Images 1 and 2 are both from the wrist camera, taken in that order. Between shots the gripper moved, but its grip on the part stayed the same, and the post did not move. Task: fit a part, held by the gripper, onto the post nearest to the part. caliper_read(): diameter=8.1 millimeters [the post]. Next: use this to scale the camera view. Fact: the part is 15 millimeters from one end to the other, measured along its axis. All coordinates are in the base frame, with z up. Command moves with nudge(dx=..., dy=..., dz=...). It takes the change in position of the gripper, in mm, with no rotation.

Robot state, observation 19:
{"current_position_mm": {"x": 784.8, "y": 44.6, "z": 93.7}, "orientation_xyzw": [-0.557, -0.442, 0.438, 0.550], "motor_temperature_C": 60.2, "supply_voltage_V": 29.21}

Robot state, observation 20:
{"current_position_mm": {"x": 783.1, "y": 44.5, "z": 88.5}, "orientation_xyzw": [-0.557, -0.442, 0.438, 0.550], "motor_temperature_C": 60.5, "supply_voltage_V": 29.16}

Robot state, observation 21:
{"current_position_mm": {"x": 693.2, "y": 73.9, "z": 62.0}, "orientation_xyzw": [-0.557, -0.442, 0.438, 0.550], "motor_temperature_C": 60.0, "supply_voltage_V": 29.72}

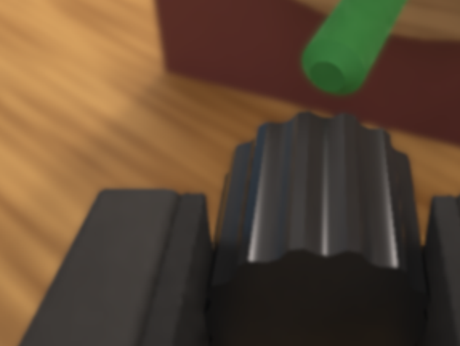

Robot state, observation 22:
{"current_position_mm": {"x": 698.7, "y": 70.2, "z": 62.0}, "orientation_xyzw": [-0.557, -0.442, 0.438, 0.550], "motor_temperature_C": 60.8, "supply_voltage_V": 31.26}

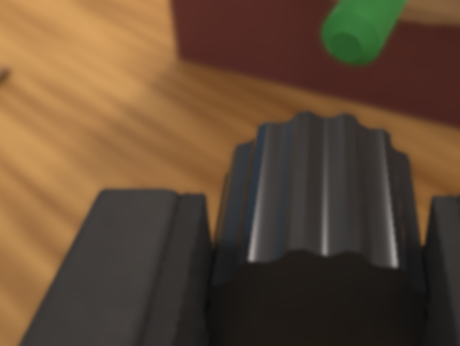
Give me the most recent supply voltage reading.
31.26 V

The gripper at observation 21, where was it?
{"x": 693.2, "y": 73.9, "z": 62.0}

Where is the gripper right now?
{"x": 698.7, "y": 70.2, "z": 62.0}
